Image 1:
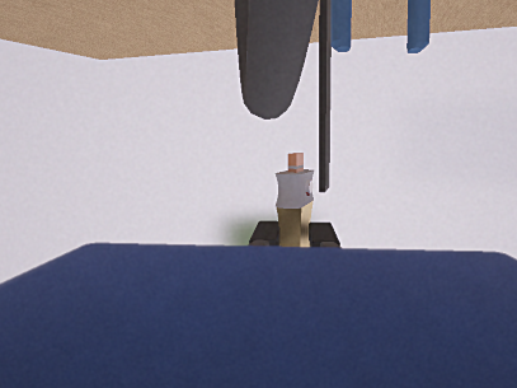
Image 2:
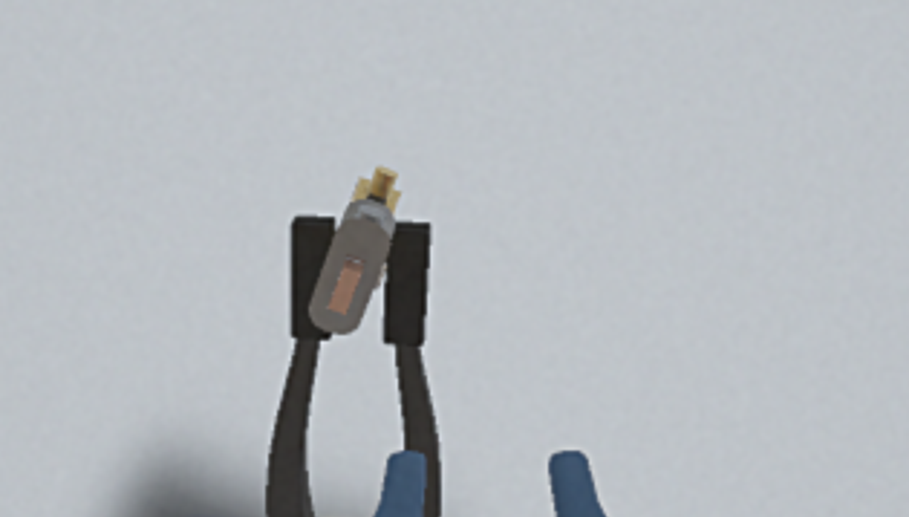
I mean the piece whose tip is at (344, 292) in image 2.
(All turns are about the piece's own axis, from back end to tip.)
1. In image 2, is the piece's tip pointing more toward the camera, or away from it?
toward
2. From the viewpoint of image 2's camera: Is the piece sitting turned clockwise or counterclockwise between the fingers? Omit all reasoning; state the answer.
clockwise
